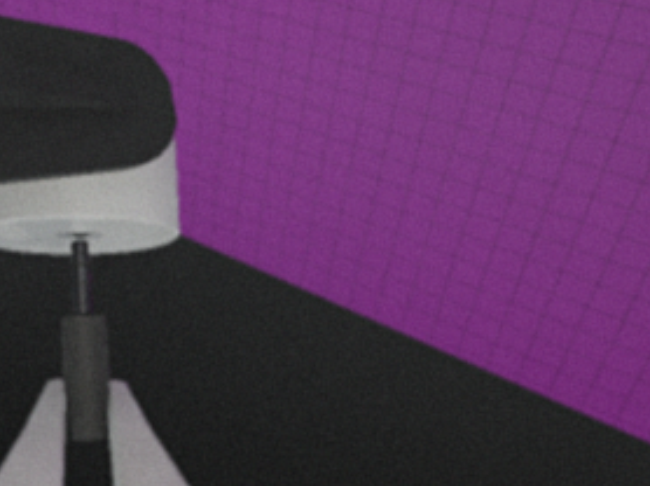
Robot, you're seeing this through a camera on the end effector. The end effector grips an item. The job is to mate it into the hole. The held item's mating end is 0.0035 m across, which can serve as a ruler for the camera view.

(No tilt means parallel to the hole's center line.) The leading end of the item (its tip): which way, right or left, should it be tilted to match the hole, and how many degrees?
Right, 3°
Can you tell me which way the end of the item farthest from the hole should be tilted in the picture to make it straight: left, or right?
Left
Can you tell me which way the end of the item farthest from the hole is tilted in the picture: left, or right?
Right
